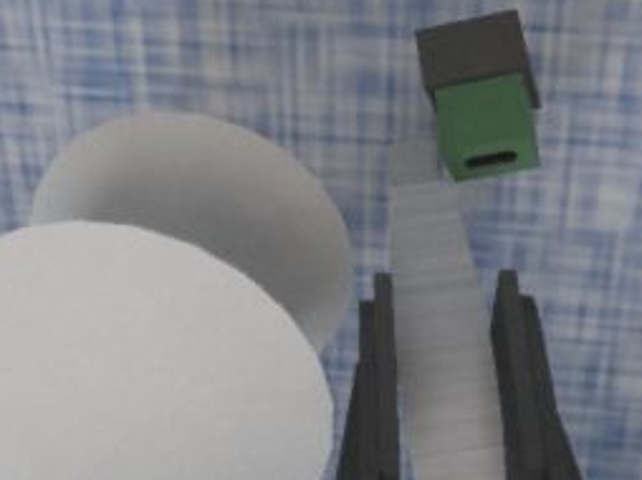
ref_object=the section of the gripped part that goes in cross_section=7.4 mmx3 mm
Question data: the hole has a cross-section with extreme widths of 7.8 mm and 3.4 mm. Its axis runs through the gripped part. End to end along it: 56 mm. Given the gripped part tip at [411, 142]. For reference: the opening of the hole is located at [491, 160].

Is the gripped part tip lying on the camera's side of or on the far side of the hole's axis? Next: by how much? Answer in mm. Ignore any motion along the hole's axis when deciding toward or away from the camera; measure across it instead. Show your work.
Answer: Leading end at [411, 142], hole at [491, 160]
Gap along the axis ≈ 0.8 mm
Pushed straight in, it lands at [411, 138]
Its miss has a component of 29.0 px towards the camera
Scale that way ≈ 3.48 px/mm
Offset = 29.0 / 3.48 = 8.3 mm
Answer: 8.3 mm to the camera's side
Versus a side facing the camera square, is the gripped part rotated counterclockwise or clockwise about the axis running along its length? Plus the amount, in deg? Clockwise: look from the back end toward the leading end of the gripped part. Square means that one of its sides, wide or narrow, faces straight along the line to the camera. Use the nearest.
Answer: 5° clockwise
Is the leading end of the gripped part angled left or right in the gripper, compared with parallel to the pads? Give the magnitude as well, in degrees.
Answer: 5° left
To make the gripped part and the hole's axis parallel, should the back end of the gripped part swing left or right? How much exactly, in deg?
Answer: 3° left
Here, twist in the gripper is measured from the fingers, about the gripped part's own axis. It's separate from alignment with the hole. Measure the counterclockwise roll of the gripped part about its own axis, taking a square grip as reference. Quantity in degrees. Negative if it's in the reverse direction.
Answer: -1
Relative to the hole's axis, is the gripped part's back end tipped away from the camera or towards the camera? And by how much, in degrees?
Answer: 19° away
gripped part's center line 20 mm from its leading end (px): [431, 280]
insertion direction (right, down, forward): [-0.03, -0.77, 0.64]
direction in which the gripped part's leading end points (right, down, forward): [-0.13, -0.93, 0.36]
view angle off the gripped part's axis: 77°
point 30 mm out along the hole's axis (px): [515, 351]
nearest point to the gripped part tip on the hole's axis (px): [492, 165]
